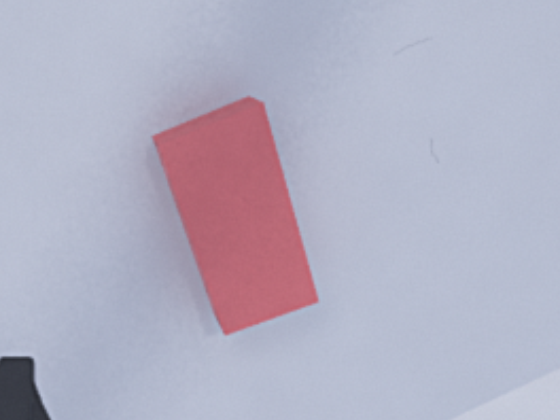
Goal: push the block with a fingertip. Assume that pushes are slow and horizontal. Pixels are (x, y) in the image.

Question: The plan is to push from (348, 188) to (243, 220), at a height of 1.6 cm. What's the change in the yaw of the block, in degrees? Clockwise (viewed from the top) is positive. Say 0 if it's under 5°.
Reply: 0
